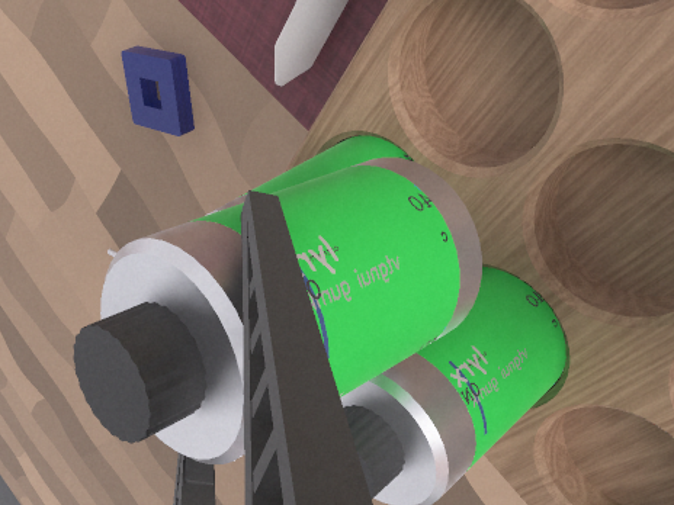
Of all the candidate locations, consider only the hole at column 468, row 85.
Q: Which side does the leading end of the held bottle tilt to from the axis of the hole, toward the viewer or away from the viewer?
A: Away

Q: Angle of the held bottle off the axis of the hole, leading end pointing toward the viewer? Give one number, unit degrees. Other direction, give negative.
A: -4

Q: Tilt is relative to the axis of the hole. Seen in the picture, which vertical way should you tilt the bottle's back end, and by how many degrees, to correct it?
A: Down, 7°

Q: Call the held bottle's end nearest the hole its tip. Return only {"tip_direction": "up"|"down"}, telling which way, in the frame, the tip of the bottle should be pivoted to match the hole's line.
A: {"tip_direction": "up"}

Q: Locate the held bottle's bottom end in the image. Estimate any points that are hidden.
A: (401, 249)

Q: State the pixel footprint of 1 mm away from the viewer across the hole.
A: 3.7

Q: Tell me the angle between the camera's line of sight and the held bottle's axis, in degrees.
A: 40

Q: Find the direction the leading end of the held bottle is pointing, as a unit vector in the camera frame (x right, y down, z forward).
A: [0.73, -0.35, 0.58]

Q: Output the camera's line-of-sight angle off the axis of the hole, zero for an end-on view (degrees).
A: 35

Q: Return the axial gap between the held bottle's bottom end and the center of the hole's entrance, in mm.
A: 41

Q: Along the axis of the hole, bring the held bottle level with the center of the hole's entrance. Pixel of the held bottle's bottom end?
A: (499, 182)
